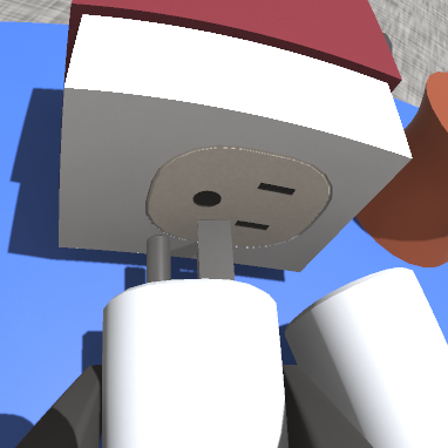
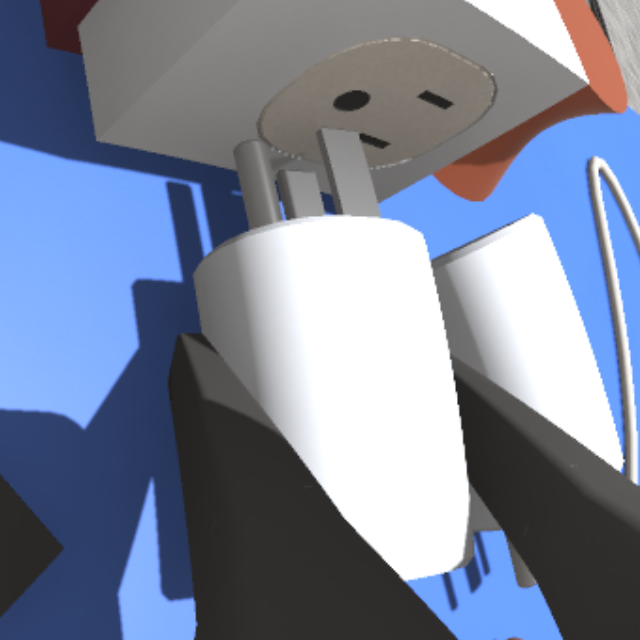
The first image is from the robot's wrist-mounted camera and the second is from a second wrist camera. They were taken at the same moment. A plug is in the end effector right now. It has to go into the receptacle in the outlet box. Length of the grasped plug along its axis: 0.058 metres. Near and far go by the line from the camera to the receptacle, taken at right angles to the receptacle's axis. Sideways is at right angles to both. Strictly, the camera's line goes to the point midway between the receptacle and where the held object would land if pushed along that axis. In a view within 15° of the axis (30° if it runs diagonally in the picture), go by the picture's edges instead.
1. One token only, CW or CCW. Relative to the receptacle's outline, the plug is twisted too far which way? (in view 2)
CCW

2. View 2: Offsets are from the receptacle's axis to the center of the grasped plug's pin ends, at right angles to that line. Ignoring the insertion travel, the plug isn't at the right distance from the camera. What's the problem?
It's too far from the camera.

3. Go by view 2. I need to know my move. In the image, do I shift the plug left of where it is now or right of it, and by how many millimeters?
Right of it, 14.6 mm

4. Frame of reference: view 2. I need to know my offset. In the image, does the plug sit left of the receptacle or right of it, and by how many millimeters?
Left of it, 14.6 mm
